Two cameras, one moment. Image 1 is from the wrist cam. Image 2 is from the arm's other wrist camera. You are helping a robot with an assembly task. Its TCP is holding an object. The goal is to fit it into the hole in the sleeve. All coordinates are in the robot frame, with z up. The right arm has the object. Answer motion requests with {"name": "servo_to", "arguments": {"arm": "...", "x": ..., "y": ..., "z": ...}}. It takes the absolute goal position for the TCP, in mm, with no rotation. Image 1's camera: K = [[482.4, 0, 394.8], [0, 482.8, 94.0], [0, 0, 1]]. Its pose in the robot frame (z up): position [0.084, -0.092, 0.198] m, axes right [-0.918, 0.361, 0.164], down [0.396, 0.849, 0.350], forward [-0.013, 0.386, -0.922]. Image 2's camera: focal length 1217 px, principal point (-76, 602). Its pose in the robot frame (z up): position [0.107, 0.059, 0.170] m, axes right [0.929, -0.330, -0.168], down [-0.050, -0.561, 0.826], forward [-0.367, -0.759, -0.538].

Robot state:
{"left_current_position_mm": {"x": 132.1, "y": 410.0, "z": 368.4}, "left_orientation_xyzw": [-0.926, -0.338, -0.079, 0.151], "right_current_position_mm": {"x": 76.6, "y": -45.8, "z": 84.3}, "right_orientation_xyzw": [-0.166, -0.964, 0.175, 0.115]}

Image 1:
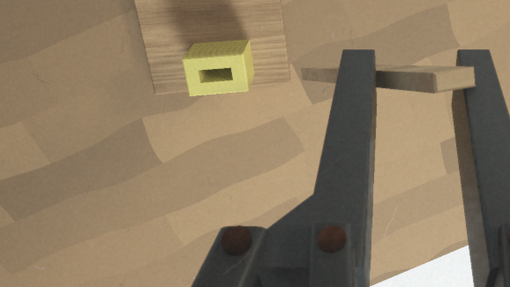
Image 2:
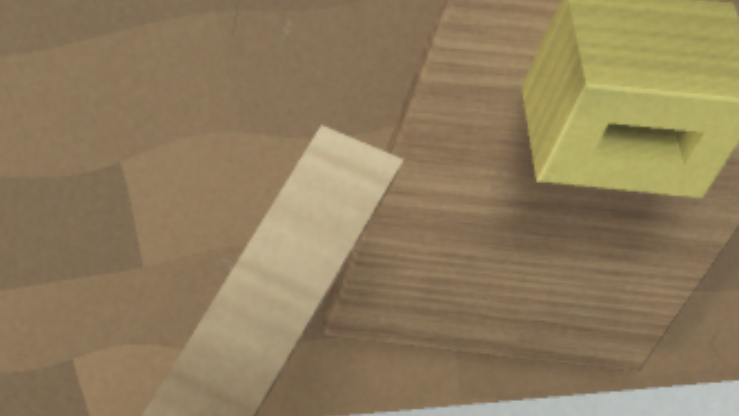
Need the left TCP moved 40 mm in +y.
{"name": "servo_to", "arguments": {"arm": "left", "x": 132.1, "y": 450.0, "z": 368.4}}
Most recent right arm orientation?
[-0.166, -0.964, 0.175, 0.115]
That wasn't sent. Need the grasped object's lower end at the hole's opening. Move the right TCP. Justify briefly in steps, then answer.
Now at {"x": 76.6, "y": -45.8, "z": 84.3}
Move by {"x": 33.4, "y": -11.4, "z": -6.8}
x: 76.6 + 33.4 = 110.0
y: -45.8 - 11.4 = -57.2
z: 84.3 - 6.8 = 77.5
=> {"name": "servo_to", "arguments": {"arm": "right", "x": 110.0, "y": -57.2, "z": 77.5}}
